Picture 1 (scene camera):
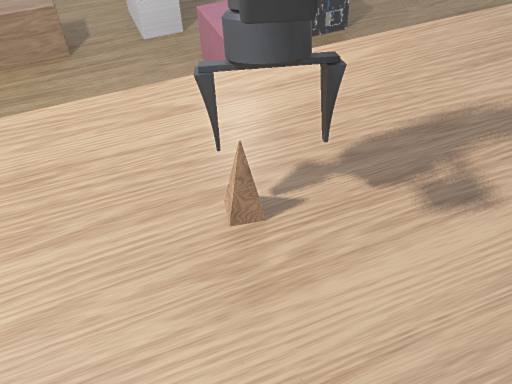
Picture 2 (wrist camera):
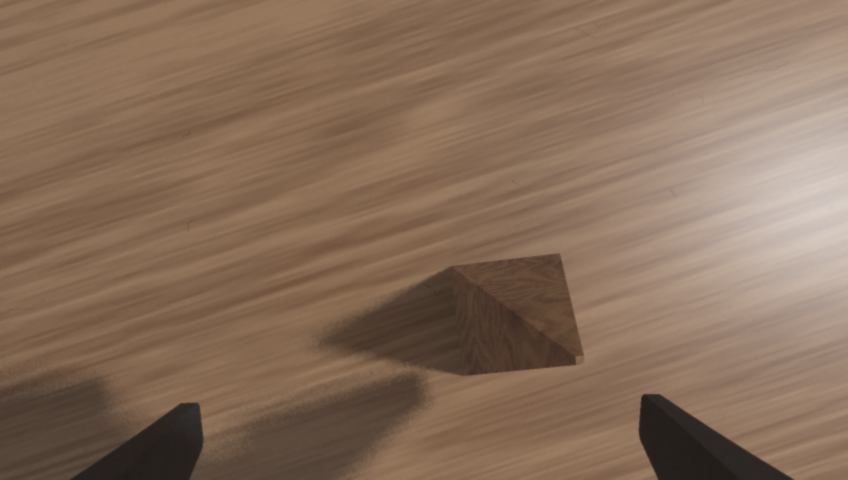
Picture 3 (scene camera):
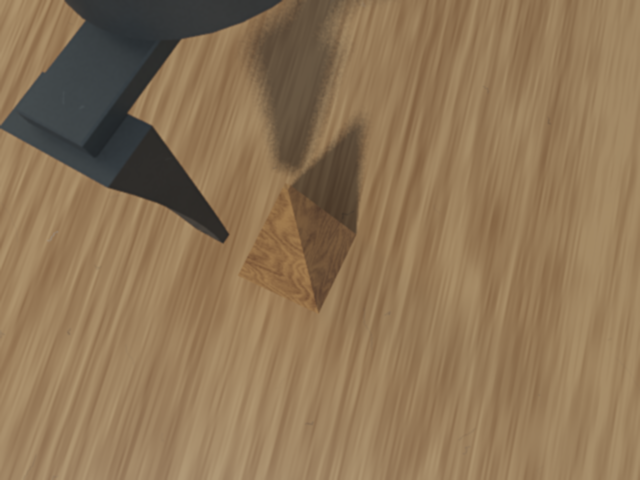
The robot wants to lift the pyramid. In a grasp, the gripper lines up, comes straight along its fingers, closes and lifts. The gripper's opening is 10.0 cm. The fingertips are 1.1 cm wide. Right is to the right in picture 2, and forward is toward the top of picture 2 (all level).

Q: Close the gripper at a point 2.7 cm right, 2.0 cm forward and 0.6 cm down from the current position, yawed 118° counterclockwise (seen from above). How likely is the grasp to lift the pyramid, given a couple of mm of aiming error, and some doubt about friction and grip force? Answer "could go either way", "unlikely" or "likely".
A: likely
